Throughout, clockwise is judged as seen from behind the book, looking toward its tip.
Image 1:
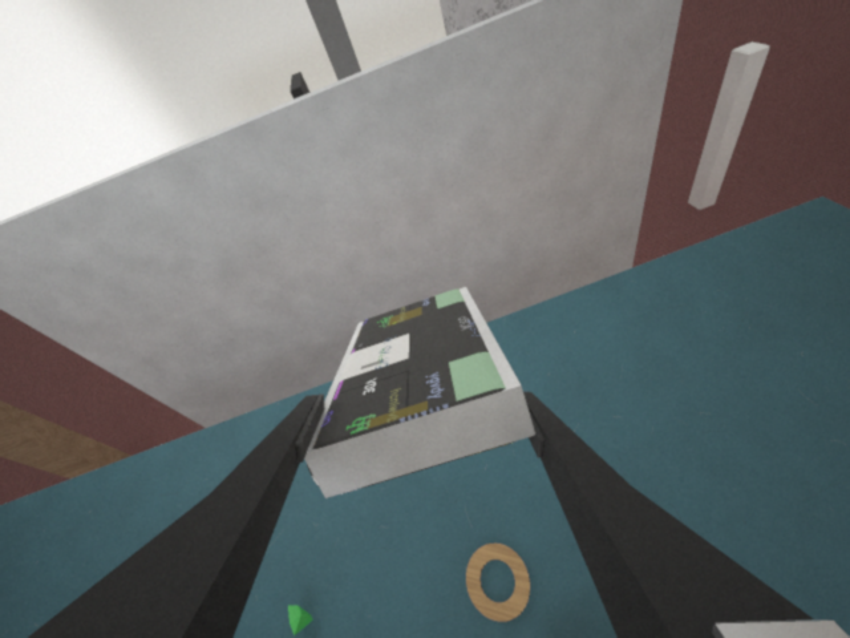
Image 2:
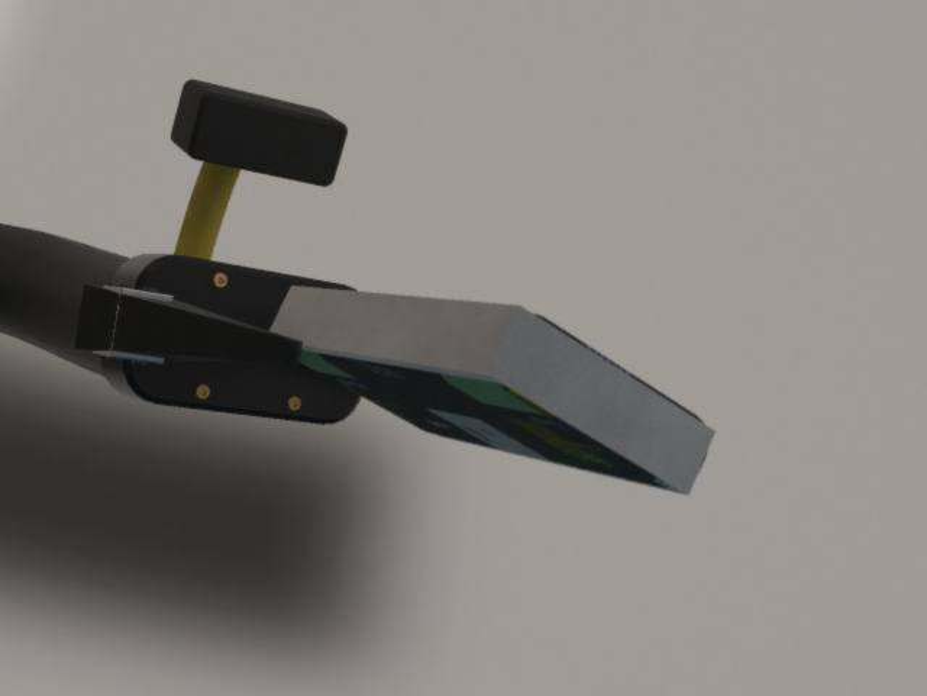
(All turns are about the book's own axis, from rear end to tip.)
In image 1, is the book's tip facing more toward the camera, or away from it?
Away
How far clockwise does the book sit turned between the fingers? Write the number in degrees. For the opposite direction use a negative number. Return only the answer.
-19
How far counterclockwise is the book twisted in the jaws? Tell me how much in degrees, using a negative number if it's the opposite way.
+19
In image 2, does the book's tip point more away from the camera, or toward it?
Toward
